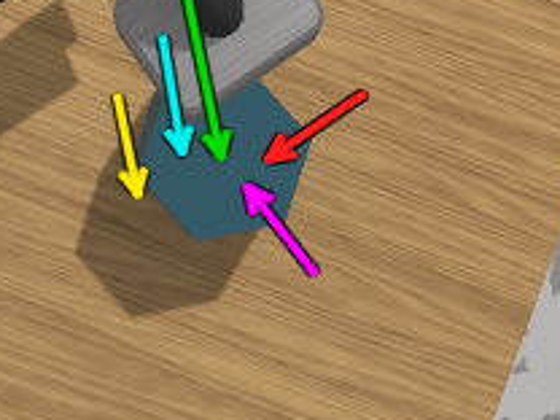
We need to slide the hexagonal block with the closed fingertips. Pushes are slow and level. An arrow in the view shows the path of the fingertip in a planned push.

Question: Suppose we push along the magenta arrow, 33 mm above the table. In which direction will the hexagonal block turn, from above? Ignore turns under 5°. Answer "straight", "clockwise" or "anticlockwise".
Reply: straight
